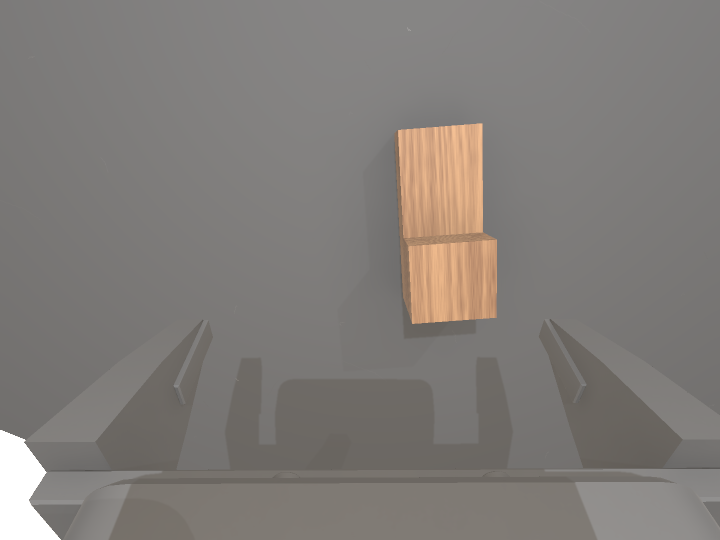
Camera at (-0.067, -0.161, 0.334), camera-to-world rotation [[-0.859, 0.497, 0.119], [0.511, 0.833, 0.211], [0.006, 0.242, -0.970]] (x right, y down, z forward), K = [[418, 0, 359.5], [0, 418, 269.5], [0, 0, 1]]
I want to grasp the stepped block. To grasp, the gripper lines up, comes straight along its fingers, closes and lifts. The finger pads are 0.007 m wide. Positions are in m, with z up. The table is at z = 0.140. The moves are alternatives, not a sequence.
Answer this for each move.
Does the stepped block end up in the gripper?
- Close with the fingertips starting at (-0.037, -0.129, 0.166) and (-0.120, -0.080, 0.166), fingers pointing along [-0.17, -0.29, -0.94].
Yes
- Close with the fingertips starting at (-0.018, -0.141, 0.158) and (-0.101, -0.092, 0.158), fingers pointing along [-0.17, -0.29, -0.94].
Yes
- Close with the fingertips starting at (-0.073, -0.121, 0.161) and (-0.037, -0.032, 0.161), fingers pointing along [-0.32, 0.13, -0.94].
No
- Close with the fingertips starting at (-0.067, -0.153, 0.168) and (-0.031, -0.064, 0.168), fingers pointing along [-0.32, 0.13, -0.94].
No
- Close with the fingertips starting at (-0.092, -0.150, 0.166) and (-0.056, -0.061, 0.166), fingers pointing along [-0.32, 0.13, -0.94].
Yes
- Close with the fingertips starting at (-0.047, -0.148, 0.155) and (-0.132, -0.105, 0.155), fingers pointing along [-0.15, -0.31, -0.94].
Yes
